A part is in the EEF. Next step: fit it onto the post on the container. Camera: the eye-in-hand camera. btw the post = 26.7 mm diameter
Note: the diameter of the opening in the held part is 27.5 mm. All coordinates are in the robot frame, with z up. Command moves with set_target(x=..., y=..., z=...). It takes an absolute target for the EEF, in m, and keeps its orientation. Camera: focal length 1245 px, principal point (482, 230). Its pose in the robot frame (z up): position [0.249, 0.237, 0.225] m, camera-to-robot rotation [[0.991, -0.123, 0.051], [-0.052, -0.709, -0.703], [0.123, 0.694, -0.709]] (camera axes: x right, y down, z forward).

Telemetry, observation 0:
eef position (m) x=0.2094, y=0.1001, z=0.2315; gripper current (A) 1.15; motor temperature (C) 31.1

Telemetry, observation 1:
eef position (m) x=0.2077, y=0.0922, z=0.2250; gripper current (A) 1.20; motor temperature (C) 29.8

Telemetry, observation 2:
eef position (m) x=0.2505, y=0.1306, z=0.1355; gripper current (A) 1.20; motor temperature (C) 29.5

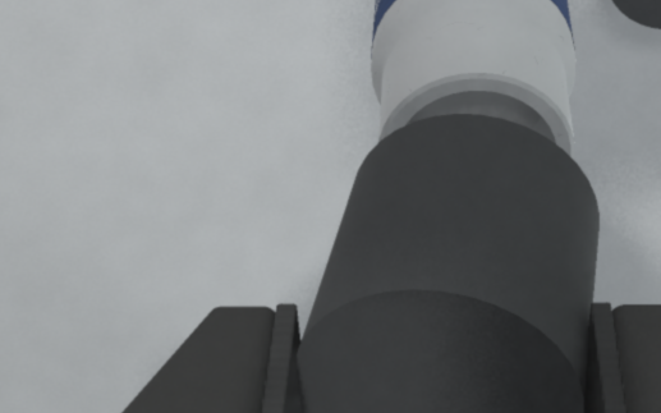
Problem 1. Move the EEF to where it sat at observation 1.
set_target(x=0.2077, y=0.0922, z=0.2250)

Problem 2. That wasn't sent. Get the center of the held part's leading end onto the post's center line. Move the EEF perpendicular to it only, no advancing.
set_target(x=0.2508, y=0.1273, z=0.1358)
